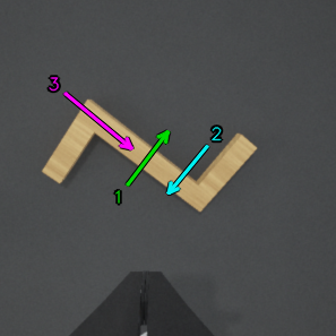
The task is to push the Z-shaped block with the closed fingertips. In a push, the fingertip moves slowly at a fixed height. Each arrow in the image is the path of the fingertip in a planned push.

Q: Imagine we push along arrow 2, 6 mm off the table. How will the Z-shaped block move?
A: It slides, and turns clockwise by about 20° (seen from above).
